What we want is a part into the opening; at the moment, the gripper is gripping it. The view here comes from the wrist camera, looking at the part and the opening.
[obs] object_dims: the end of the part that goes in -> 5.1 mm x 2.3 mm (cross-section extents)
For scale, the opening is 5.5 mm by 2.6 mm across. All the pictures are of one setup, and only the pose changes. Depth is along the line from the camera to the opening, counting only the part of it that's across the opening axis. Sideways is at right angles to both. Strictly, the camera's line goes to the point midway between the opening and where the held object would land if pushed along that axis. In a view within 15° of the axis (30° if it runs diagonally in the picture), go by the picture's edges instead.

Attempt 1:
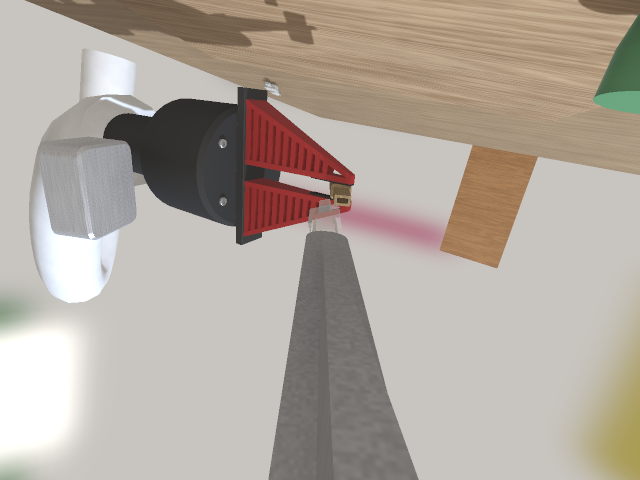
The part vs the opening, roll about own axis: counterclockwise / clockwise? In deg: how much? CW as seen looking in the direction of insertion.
Counterclockwise, 17°
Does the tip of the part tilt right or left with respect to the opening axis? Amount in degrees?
0°
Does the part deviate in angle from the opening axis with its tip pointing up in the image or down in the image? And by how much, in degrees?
0°
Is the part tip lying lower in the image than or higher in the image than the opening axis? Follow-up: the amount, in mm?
Higher, 0.4 mm
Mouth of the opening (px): [342, 200]
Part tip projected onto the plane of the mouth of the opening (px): [324, 199]
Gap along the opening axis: 4.1 mm

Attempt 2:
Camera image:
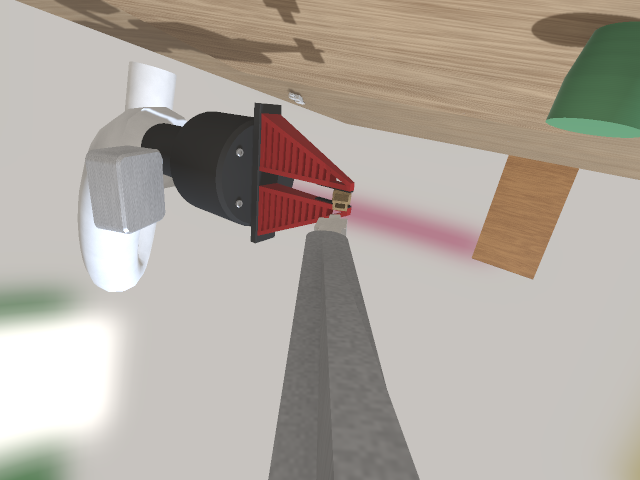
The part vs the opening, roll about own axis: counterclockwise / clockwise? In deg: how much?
Counterclockwise, 5°
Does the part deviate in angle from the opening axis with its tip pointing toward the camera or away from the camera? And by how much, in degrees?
Away, 6°
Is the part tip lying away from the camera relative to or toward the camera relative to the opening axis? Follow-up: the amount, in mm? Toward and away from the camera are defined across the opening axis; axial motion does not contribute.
Toward, 0.5 mm
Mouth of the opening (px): [340, 205]
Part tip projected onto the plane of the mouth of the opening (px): [337, 204]
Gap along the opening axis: 23.3 mm

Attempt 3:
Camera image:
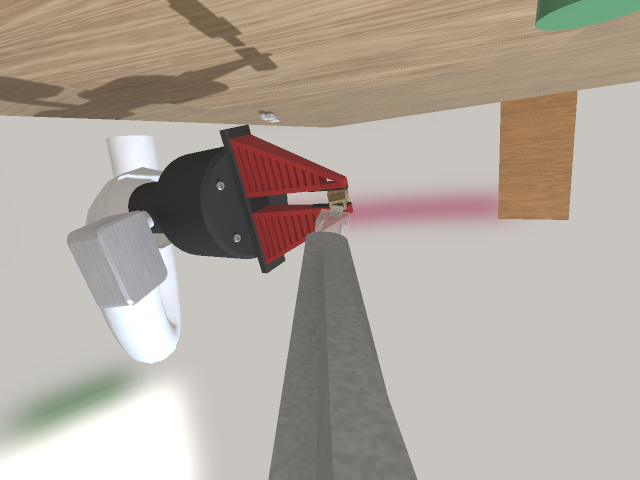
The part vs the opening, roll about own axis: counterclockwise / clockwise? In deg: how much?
Clockwise, 18°
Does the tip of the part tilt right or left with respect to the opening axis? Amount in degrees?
Right, 4°
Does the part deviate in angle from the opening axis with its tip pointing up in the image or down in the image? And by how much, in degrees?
Down, 1°
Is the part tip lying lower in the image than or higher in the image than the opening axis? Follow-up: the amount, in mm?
0.0 mm
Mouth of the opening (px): [337, 205]
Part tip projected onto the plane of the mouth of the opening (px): [337, 205]
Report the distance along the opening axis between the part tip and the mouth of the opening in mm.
Hard to tell when looking along the axis: roughly 0 to 11 mm. A side view would settle it.

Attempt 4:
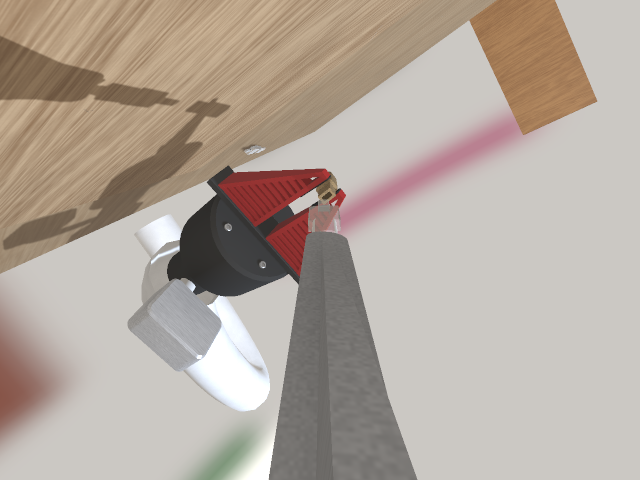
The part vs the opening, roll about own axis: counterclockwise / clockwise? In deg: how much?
Clockwise, 36°
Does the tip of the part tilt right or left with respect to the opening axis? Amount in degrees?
Left, 1°
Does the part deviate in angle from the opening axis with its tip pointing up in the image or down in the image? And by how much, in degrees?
Up, 1°
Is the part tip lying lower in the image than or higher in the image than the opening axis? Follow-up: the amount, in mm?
Higher, 1.0 mm
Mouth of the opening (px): [326, 196]
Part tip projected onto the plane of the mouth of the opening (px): [323, 194]
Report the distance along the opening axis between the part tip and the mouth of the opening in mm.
Hard to tell when looking along the axis: roughly 3 to 23 mm. A side view would settle it.

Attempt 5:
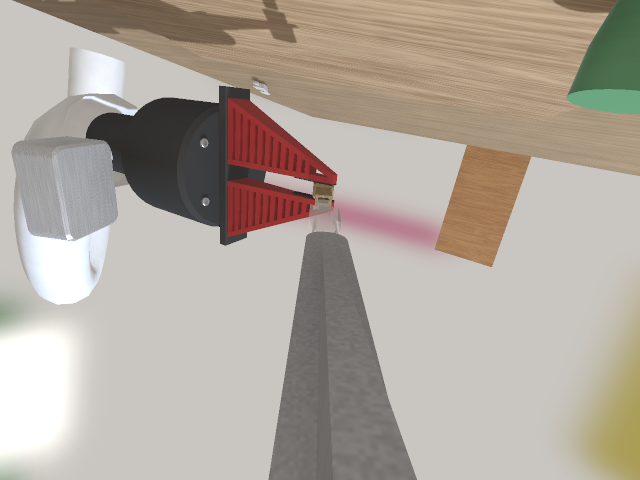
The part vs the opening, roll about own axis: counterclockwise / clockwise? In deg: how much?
0°
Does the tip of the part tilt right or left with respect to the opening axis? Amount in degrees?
0°
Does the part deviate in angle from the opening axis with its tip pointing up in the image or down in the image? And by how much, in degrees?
0°
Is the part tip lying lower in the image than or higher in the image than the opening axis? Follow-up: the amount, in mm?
0.0 mm
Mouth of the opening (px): [323, 200]
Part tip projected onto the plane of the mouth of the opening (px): [323, 200]
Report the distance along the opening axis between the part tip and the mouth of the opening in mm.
Hard to tell when looking along the axis: roughly 0 to 9 mm. A side view would settle it.

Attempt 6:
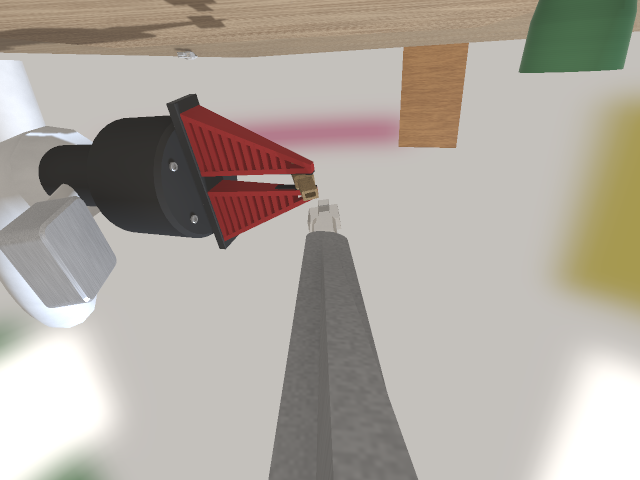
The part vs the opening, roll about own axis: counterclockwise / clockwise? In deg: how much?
0°
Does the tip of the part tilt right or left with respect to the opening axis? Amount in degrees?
Right, 6°
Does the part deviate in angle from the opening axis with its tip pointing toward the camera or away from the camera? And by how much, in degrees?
Away, 15°
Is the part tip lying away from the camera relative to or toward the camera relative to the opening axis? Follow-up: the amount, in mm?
0.0 mm
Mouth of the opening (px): [310, 194]
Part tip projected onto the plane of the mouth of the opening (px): [318, 191]
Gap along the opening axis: 12.5 mm

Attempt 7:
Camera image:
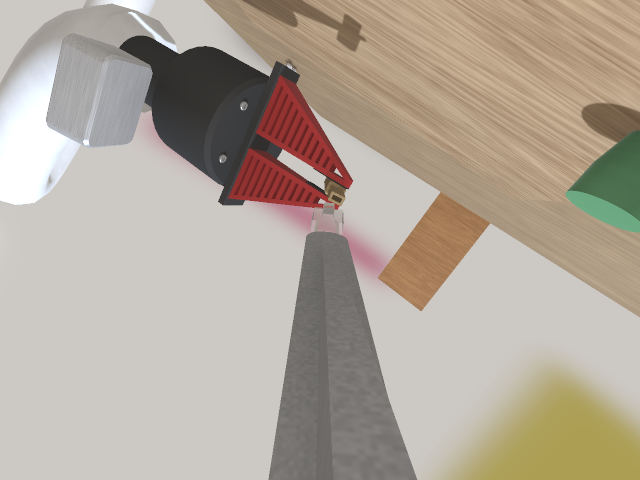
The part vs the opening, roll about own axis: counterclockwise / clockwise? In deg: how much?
Counterclockwise, 21°
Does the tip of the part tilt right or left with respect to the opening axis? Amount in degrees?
Right, 3°
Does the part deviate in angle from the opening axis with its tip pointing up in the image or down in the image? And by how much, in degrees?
Down, 1°
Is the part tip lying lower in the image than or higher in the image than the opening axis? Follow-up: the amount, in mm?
Higher, 1.9 mm
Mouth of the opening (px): [336, 198]
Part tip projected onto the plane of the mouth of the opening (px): [328, 195]
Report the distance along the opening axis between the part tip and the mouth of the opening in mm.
Hard to tell when looking along the axis: roughly 6 to 26 mm. A side view would settle it.

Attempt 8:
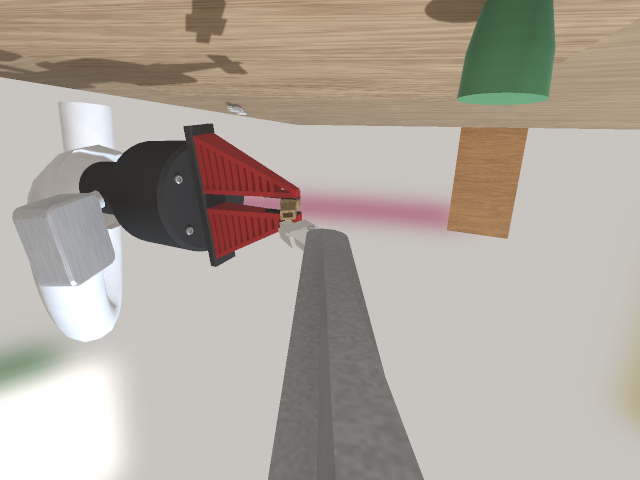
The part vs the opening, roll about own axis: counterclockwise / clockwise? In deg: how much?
Counterclockwise, 10°
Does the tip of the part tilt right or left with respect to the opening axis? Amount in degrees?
Left, 15°
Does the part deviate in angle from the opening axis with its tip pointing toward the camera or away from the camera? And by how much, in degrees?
Away, 13°
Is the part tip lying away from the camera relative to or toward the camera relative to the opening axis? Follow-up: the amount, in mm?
Toward, 2.4 mm
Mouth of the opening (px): [287, 215]
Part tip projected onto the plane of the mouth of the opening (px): [287, 210]
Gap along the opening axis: 21.4 mm
